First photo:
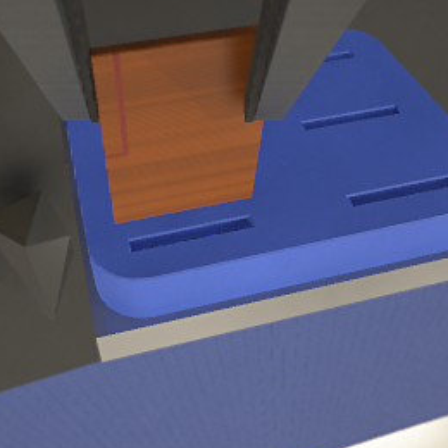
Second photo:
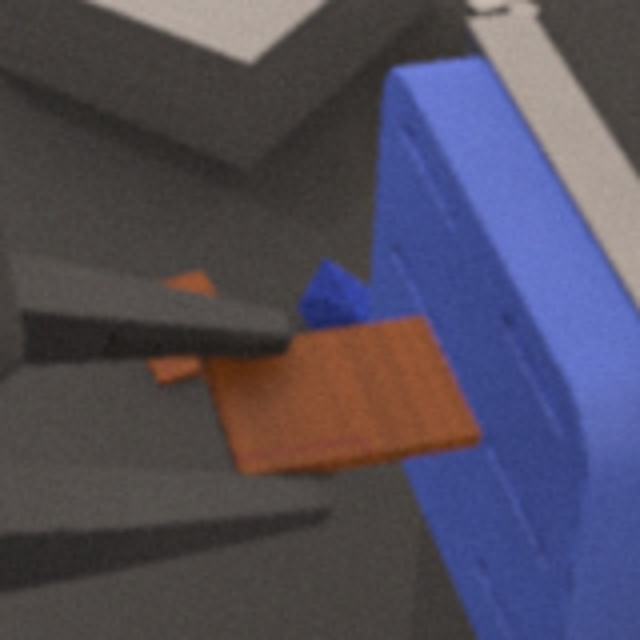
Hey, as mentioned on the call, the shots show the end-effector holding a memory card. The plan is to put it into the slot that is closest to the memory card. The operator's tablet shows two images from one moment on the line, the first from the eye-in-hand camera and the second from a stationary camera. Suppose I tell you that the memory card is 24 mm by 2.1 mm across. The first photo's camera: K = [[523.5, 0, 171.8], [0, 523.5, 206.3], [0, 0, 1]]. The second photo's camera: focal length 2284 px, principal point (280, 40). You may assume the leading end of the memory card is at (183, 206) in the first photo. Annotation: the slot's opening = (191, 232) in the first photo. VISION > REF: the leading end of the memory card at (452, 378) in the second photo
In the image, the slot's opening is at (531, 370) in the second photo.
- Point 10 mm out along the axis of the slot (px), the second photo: (461, 382)
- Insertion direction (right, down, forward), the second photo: [0.97, -0.12, 0.23]
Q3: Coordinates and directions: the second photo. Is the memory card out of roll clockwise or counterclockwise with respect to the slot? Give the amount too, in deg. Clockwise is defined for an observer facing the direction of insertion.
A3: 0 degrees
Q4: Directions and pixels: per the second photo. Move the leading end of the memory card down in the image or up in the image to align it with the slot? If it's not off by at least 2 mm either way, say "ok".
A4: ok
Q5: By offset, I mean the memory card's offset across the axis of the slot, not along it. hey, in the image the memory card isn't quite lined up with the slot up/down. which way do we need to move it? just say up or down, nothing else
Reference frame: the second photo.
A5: down
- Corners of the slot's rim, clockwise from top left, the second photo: (502, 306), (564, 424), (562, 438), (500, 320)
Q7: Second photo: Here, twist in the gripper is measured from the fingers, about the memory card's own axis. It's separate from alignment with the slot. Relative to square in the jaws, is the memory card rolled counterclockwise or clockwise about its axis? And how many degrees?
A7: Counterclockwise, 14 degrees
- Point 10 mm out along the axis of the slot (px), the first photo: (192, 198)
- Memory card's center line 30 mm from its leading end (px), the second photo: (233, 415)
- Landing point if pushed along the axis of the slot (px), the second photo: (540, 364)
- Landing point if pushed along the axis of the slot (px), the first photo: (182, 249)
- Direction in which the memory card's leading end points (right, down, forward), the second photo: [0.97, -0.13, 0.23]
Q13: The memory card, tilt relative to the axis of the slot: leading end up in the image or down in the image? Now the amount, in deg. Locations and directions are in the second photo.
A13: 0 degrees
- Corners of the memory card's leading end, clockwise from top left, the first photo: (113, 215), (247, 189), (251, 198), (115, 224)
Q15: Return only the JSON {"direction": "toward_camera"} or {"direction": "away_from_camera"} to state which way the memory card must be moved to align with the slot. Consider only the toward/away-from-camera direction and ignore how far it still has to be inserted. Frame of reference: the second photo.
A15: {"direction": "away_from_camera"}
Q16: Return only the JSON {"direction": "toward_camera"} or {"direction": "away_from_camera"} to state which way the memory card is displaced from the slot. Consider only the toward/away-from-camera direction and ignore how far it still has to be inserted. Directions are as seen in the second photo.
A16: {"direction": "toward_camera"}
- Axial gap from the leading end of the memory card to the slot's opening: 12.6 mm
